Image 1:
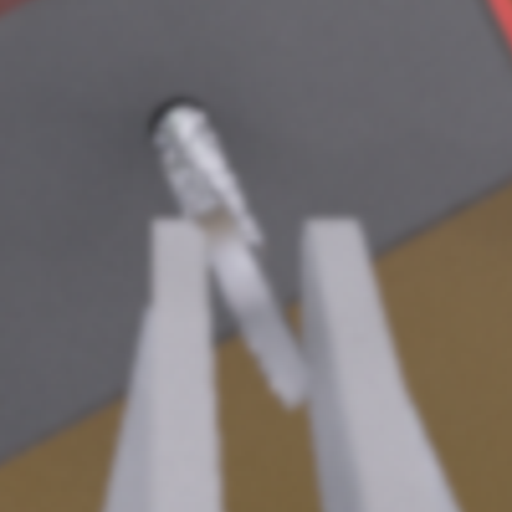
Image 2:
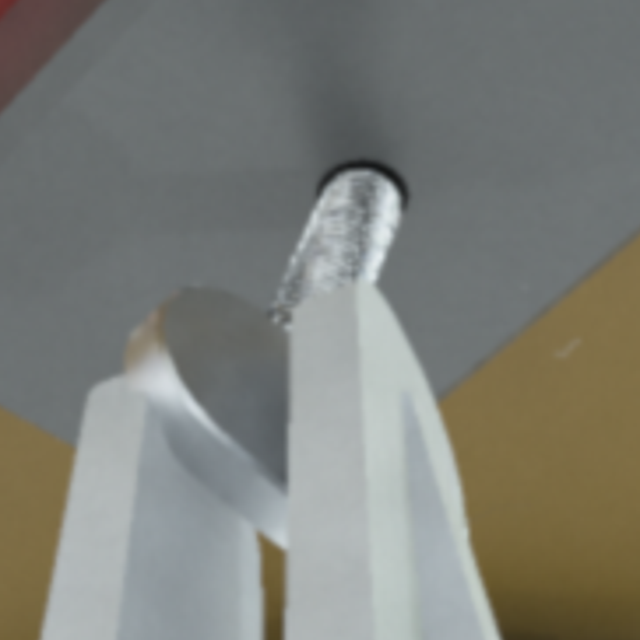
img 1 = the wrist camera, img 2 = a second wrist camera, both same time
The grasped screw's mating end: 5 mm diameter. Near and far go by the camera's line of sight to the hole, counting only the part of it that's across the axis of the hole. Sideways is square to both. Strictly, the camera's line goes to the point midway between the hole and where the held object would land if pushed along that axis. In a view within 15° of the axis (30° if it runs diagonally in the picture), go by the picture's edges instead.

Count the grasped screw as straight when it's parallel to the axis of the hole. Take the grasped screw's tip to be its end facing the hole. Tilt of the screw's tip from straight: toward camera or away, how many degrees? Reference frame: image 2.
Away, 12°
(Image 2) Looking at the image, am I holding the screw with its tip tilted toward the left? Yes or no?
No
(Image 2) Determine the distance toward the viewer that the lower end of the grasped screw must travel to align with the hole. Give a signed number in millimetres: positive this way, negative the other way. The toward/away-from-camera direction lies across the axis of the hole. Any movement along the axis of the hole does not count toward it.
0.0
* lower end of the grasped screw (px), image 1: (180, 132)
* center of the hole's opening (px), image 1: (180, 129)
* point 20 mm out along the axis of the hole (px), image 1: (213, 197)
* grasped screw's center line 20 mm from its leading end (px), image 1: (237, 263)
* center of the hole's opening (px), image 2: (362, 195)
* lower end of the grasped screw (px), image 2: (362, 203)
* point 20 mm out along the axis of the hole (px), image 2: (364, 425)
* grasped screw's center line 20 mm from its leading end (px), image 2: (291, 370)
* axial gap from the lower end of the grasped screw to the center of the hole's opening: 0.8 mm
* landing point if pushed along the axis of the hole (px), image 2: (362, 195)
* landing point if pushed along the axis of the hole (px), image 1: (179, 129)
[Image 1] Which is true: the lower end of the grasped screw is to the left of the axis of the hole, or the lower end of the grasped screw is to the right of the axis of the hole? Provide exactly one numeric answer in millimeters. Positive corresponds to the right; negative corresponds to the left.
0.0
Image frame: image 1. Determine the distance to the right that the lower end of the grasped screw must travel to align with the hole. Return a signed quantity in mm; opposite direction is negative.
0.0
